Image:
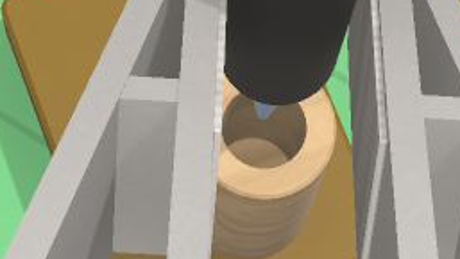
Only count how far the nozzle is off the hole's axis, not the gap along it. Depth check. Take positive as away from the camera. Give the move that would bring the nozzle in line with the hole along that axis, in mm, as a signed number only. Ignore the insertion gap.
-0.6
